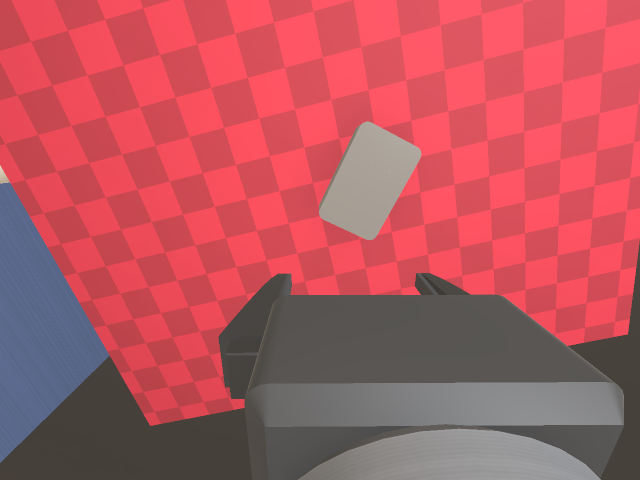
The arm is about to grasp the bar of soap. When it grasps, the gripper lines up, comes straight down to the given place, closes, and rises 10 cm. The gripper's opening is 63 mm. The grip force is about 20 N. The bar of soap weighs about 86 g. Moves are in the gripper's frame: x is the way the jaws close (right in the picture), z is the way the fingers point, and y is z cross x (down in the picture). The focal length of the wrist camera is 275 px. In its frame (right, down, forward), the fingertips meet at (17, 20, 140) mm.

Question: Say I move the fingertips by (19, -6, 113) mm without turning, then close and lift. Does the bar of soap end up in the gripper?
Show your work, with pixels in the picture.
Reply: Open fingertips: (324, 217) and (394, 217)
Their height above the table: 7 mm
Way in: a finger hits the bar of soap at (324, 218).
Answer: No.
